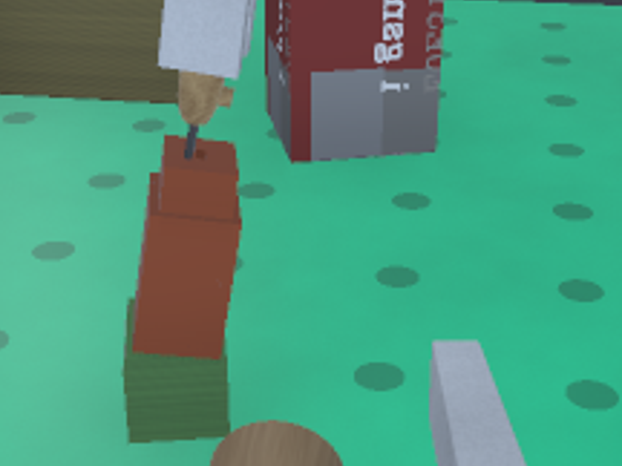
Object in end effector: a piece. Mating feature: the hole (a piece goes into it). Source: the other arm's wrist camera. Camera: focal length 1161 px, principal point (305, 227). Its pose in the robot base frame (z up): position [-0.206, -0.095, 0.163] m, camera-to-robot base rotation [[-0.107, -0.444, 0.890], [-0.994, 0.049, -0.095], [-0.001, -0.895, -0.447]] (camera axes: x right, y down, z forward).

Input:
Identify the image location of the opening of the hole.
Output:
(200, 154)
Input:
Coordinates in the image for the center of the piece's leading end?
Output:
(189, 154)
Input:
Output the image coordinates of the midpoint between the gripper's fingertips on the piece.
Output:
(206, 56)
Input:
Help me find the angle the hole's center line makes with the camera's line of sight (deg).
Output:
68
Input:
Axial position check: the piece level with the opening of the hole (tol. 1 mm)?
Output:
Yes
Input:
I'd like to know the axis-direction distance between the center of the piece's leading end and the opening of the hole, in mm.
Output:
0.6
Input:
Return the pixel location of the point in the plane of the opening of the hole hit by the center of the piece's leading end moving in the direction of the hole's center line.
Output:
(188, 156)
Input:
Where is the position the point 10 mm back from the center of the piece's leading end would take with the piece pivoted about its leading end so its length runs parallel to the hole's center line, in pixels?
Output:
(195, 110)
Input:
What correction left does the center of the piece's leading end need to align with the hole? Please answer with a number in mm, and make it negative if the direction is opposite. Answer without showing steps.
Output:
-2.5
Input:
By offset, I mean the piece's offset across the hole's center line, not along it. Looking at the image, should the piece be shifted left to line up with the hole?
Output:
No
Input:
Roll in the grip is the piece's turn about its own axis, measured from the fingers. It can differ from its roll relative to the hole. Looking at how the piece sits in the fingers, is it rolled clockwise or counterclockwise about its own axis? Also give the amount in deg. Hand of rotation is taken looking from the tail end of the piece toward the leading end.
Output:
Can't tell exactly from this view: somewhere between 7° clockwise and 57° counterclockwise. A closer look or another angle would help.
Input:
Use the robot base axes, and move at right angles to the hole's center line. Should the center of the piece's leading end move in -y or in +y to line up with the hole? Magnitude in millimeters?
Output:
2.6 mm -y
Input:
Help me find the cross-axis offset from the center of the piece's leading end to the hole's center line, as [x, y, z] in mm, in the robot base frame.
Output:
[1.9, -2.6, -0.4]
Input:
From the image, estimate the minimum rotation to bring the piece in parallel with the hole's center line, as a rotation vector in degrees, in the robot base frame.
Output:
[-1, 11, 2]
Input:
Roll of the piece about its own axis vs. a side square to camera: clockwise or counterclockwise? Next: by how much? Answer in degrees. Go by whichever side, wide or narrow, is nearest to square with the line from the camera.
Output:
Hard to tell from this view: somewhere between 35° clockwise and 29° counterclockwise. A closer look or another angle would help.
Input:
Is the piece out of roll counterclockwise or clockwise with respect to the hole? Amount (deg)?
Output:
Hard to tell from this view: somewhere between 33° clockwise and 32° counterclockwise. I'd look again from closer, or from another side.
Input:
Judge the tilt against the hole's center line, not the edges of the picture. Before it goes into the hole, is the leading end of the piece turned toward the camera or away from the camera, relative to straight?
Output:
away
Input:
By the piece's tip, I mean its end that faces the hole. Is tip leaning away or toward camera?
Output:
away
